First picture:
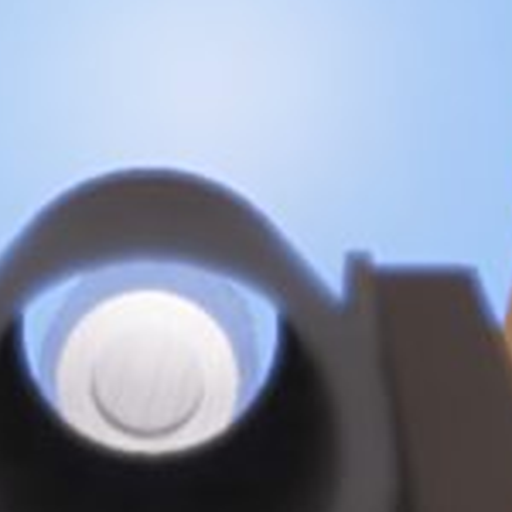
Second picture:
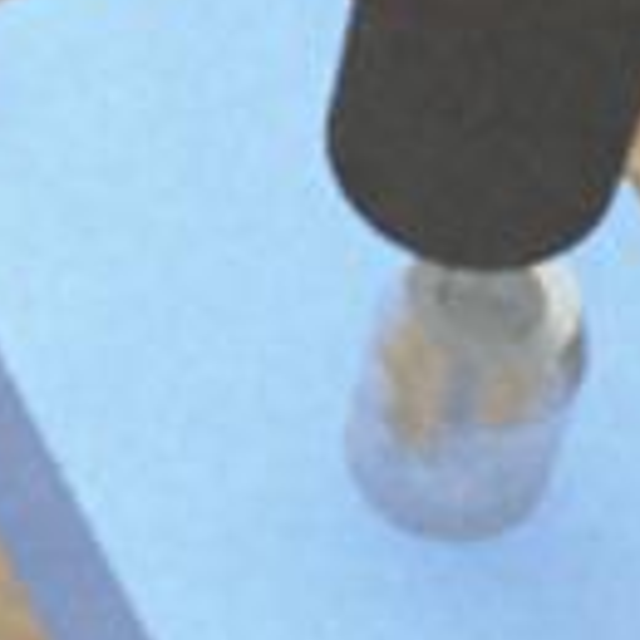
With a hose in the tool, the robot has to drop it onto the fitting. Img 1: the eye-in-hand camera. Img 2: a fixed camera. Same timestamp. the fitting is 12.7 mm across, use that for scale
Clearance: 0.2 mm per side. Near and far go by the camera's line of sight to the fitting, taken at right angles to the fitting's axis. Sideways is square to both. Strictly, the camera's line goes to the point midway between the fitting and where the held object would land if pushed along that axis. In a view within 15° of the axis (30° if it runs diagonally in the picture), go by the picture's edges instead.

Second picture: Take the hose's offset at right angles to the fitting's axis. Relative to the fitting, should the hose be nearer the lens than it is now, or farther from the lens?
Nearer
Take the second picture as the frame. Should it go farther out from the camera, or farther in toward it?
Farther in toward the camera, 2.5 mm.
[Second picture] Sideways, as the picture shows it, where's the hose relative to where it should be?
Too far left
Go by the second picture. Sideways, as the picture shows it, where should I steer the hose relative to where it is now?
Further right
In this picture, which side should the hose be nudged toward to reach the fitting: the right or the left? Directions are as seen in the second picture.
It should be nudged toward the right.
